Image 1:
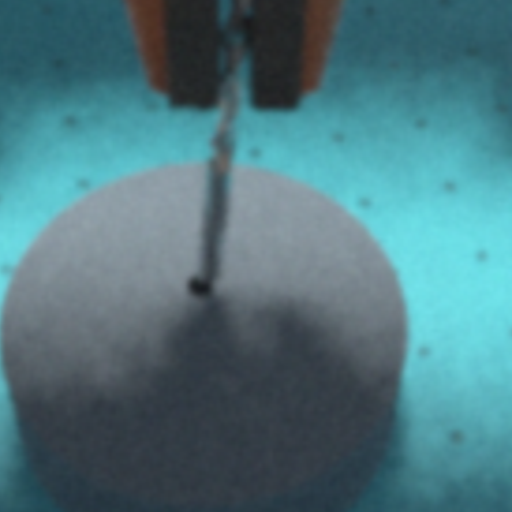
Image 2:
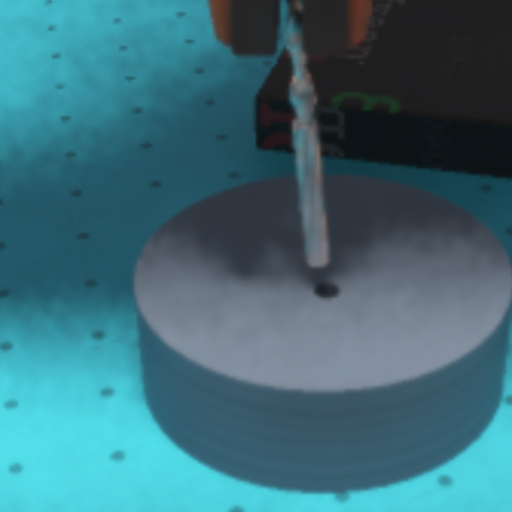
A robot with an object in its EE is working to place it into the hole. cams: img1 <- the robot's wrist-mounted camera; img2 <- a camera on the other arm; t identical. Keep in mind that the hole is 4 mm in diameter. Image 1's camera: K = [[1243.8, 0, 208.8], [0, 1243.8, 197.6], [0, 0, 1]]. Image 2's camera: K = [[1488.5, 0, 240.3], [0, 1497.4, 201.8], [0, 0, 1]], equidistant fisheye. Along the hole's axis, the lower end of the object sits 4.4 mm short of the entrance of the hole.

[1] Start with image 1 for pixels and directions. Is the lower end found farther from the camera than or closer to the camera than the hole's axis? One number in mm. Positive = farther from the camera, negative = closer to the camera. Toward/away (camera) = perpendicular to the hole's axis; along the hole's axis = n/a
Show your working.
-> Image 1: lower end at [208, 274], hole at [200, 285]
Image 2: lower end at [318, 262], hole at [326, 291]
Let g be the gap along the axis, d the offset away from image 1's camera, and s the offset to the right in image 1
s ≈ 1.3 mm
In image 1 it looks 1.6 mm out along the axis: 0.58 g + 0.81 d - 0.01 s = 1.6
In image 2 it looks 4.3 mm out along the axis: 0.82 g - 0.57 d - 0.01 s = 4.3
Solving: g = 4.4 mm, d = -1.2 mm
Final answer: -1.2

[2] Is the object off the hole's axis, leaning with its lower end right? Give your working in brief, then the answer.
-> Lower end at [208, 274]
30 mm back along its center line: [224, 130]
If it were straight, that would be at [205, 129]
The difference has a component of 18.7 px right
At about 8.14 px/mm, that's 18.7 / 8.14 = 2.3 mm
Its upper end leans asin(2.3 / 30) = 4° that way, so its lower end points left
Final answer: no

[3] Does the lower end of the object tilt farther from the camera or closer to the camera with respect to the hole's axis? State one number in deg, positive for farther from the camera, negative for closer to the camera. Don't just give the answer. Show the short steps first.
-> Lower end at [208, 274]
30 mm back along its center line: [224, 130]
If it were straight, that would be at [205, 129]
The difference has a component of 0.7 px closer to the camera
At about 5.98 px/mm, that's 0.7 / 5.98 = 0.1 mm
Its upper end leans asin(0.1 / 30) = 0° that way
Final answer: 0

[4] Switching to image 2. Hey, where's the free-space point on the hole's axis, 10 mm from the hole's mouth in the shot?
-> [327, 234]

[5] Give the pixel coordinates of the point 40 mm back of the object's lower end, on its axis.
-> [294, 16]

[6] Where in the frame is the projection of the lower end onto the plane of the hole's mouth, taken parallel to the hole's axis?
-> [318, 286]

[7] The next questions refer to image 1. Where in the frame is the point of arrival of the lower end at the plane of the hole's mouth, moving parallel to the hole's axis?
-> [209, 292]
